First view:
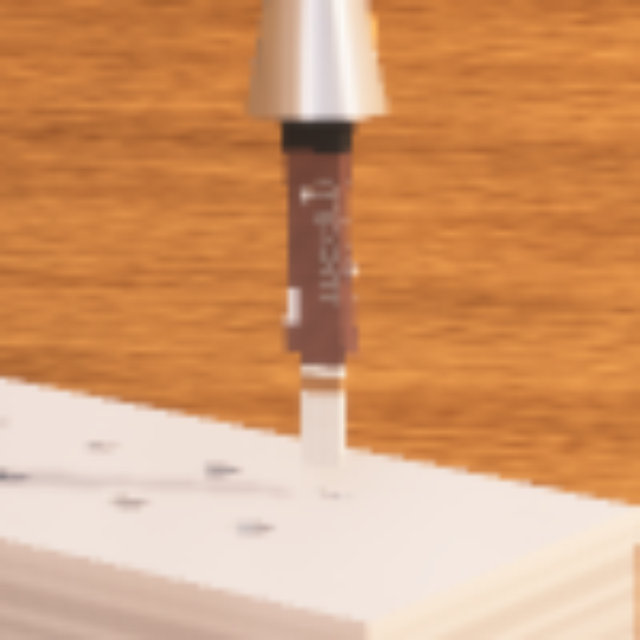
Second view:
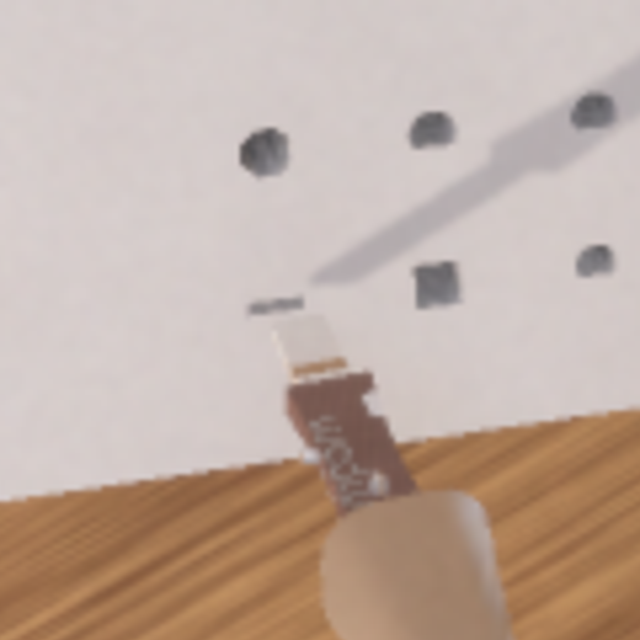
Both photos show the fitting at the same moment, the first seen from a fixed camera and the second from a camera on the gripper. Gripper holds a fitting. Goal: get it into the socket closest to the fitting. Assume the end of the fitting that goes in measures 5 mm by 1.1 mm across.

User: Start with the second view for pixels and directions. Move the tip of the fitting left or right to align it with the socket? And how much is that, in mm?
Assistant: left, 1.4 mm
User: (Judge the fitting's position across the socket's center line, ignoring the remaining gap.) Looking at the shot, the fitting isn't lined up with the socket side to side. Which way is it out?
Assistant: Right
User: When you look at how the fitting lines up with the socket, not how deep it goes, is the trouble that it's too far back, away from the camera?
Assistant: Yes
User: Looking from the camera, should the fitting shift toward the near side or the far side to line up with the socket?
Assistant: Near side
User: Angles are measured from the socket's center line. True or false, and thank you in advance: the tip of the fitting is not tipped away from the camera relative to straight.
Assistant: True
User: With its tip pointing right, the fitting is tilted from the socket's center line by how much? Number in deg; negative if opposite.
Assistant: -3
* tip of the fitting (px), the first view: (324, 466)
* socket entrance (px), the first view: (333, 495)
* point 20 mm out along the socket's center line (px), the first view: (333, 311)
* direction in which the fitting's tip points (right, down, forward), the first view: [0.03, 1.00, 0.04]
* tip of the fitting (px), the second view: (296, 322)
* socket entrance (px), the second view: (275, 306)
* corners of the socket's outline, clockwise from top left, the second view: (247, 303), (303, 296), (304, 308), (248, 316)
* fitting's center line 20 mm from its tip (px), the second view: (350, 442)
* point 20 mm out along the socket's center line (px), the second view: (307, 409)
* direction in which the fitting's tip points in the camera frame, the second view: [-0.34, -0.37, 0.87]
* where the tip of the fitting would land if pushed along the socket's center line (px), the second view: (292, 309)
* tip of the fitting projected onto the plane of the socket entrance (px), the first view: (324, 491)
